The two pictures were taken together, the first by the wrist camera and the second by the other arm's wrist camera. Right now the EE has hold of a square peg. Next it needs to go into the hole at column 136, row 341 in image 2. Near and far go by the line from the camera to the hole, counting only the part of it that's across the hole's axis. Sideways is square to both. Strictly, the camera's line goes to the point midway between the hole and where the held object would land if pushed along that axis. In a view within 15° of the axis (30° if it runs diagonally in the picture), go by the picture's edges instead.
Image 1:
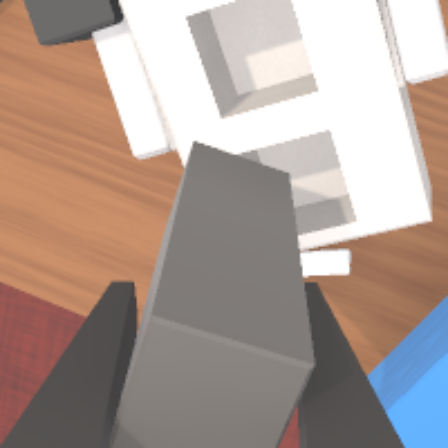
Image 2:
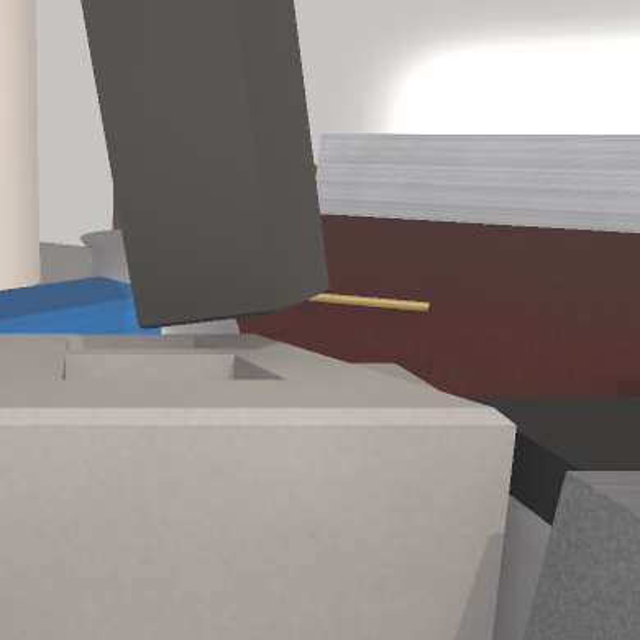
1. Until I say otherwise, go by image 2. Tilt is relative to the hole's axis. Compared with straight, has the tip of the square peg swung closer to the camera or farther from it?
farther

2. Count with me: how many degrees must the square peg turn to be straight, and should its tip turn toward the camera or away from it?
2 degrees, toward the camera.

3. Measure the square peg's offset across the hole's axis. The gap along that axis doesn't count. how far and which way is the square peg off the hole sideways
17 mm right

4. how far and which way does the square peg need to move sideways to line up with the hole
17 mm left

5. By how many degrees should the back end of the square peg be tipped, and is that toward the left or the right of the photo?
11°, toward the right.
